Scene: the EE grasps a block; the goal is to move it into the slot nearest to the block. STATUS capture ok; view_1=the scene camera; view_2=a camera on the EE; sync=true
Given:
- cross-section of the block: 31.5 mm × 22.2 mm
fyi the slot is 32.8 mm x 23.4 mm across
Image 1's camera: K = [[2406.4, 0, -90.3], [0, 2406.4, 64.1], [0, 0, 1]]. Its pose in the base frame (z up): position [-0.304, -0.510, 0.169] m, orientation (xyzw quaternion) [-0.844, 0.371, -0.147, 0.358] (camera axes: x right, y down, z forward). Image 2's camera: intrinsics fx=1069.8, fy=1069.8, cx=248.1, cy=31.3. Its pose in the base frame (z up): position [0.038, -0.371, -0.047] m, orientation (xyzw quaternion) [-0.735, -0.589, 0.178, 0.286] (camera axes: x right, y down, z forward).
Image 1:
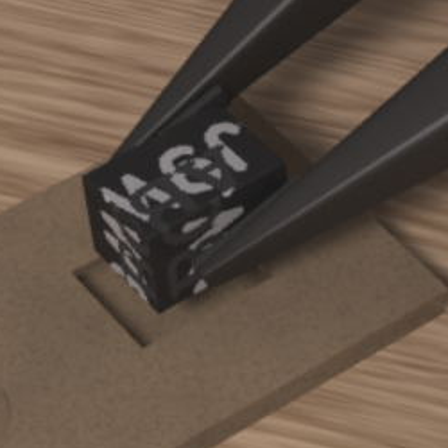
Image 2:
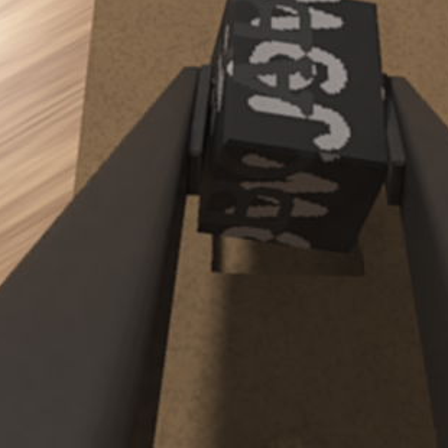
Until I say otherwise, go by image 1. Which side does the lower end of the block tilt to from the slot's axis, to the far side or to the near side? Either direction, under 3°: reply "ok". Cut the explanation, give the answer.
ok

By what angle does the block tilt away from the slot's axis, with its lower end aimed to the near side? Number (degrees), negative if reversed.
+2

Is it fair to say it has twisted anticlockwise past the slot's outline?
No

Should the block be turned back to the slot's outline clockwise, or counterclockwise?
counterclockwise

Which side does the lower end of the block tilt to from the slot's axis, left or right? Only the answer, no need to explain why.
Right

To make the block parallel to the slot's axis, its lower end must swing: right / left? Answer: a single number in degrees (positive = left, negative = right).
+9

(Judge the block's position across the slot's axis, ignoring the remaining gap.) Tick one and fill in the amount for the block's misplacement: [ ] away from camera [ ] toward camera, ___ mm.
Toward camera, 0.7 mm

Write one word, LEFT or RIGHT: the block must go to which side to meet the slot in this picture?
LEFT

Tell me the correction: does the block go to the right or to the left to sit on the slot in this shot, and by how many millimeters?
To the left, 3.4 millimeters

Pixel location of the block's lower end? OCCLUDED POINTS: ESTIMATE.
(193, 245)

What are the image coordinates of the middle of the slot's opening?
(172, 274)

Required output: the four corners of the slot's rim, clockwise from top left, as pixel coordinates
(70, 272), (201, 203), (274, 275), (142, 348)

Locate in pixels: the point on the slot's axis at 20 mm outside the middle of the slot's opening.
(178, 206)

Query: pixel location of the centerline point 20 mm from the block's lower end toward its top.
(183, 172)

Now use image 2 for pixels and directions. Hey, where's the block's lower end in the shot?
(273, 158)

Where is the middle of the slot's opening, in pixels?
(285, 181)

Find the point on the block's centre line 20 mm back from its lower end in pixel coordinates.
(305, 70)

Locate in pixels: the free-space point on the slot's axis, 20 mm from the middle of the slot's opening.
(299, 110)

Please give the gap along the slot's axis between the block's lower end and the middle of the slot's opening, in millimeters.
10.0 mm

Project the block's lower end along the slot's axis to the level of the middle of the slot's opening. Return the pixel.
(267, 191)

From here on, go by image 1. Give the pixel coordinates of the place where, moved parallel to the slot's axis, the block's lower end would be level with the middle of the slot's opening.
(189, 278)
